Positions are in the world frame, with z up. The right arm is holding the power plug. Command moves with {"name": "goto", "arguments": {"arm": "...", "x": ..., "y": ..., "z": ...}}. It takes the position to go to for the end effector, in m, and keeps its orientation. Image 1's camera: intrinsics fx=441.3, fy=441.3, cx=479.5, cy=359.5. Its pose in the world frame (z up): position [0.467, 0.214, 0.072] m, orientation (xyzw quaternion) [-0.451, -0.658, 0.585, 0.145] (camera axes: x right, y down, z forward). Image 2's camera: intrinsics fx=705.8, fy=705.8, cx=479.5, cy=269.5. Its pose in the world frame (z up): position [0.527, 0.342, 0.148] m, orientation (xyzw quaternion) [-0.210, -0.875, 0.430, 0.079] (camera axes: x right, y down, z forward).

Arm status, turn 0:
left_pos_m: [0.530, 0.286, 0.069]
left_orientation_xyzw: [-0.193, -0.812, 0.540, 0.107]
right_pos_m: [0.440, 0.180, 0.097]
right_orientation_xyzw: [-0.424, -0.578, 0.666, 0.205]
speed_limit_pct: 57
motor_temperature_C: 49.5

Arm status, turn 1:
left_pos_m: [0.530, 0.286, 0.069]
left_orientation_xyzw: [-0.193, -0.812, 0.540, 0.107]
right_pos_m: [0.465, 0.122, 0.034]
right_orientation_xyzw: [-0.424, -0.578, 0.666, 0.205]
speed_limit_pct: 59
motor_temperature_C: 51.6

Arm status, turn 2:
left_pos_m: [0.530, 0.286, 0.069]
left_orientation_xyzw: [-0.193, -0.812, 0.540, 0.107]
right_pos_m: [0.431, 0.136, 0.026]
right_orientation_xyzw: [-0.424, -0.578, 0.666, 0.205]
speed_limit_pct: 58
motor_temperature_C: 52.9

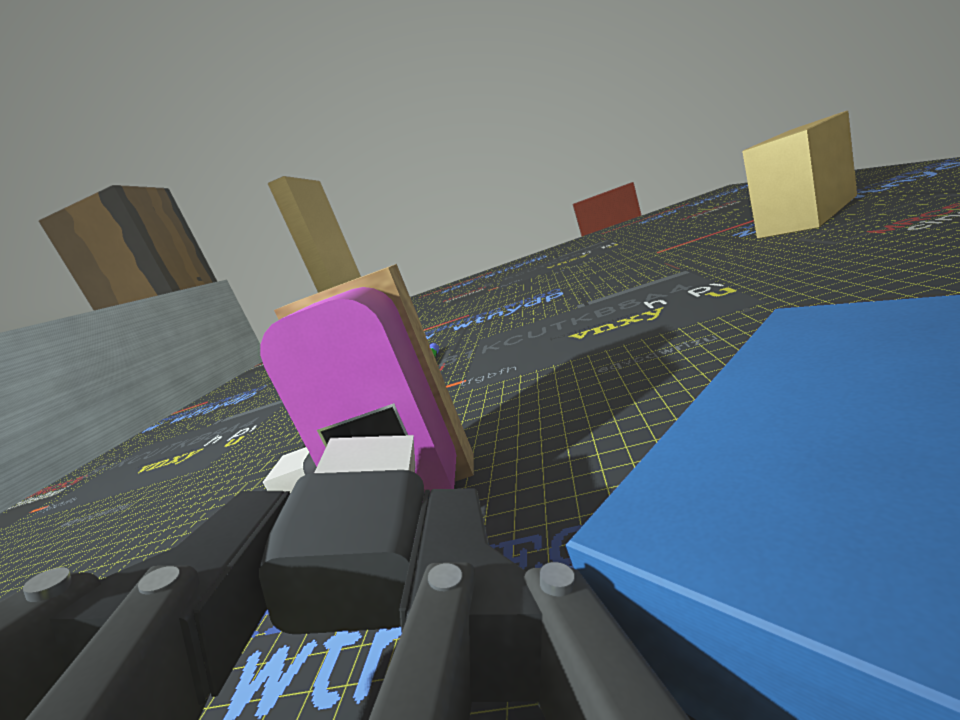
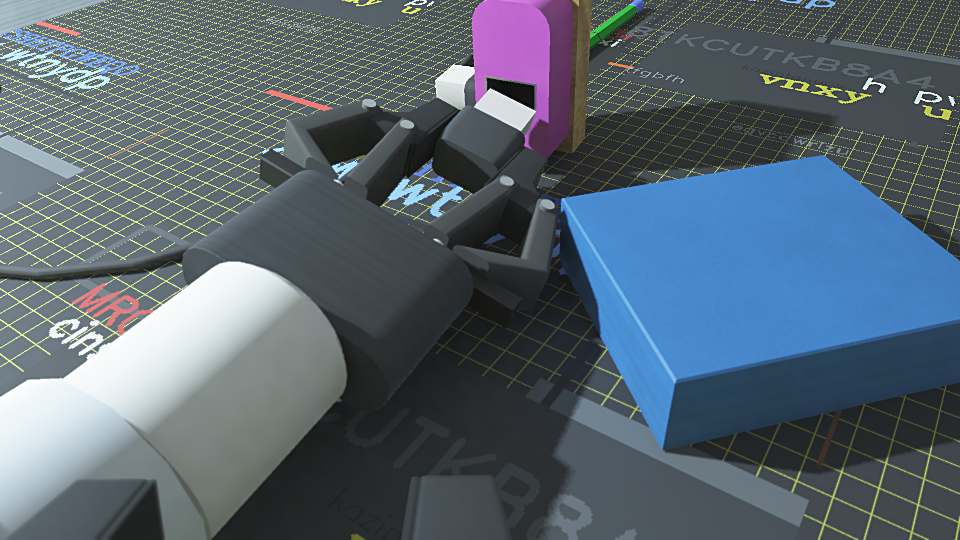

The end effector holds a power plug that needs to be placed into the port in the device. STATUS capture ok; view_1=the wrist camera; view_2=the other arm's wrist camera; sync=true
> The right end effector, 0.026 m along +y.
{"name": "goto", "arguments": {"arm": "right", "x": 0.431, "y": 0.162, "z": 0.026}}
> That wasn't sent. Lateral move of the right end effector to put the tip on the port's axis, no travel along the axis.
{"name": "goto", "arguments": {"arm": "right", "x": 0.433, "y": 0.134, "z": 0.028}}
